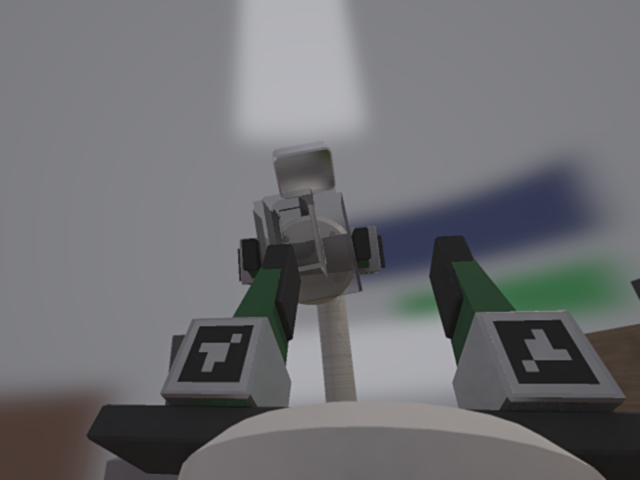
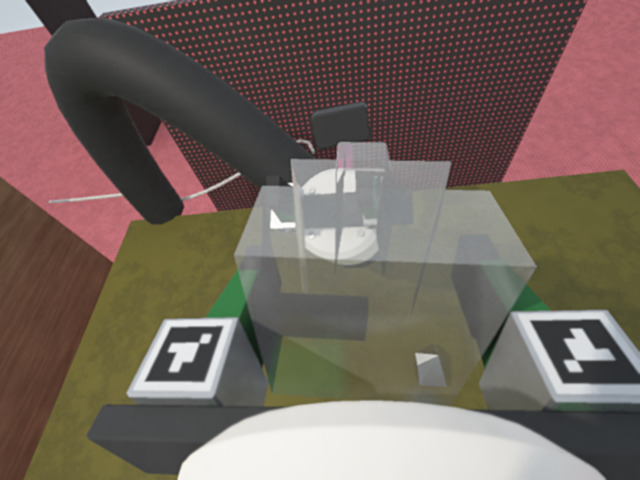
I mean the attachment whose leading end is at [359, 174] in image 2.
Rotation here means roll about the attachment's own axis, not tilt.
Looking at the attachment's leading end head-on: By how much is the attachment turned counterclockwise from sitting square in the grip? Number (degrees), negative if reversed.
6

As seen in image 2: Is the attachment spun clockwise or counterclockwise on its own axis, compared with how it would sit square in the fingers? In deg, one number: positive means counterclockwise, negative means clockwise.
-6
